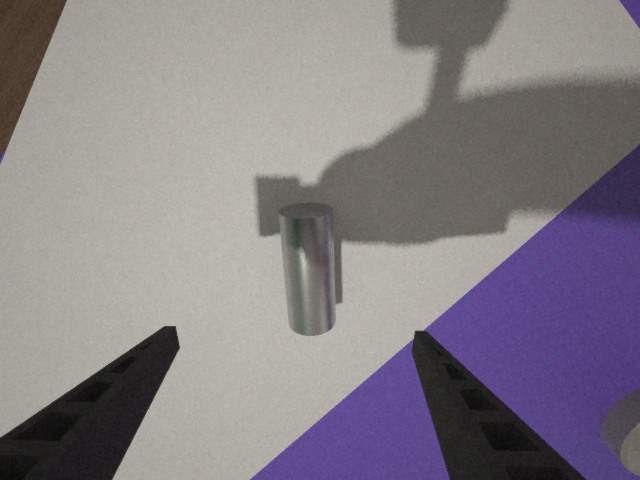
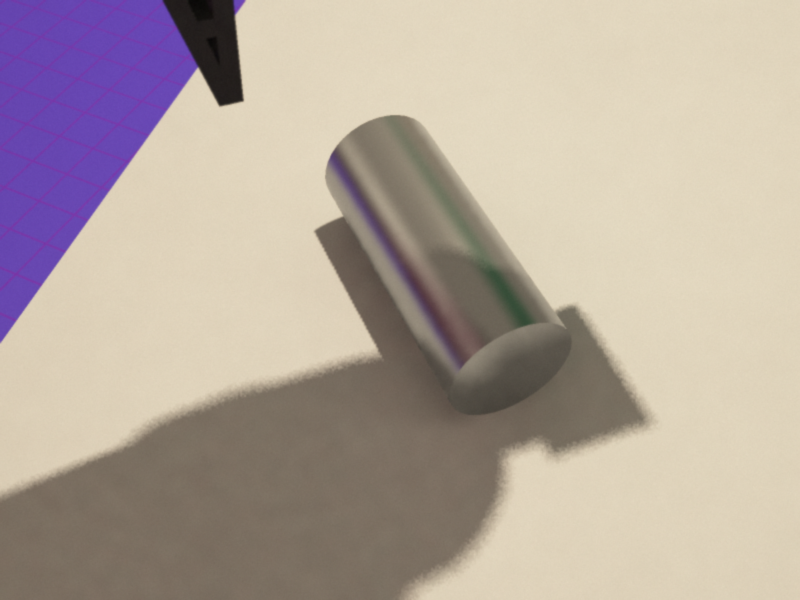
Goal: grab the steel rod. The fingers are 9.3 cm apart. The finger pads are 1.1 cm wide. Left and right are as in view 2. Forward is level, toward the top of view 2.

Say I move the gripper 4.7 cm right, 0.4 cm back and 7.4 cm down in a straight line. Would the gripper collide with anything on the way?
Yes.
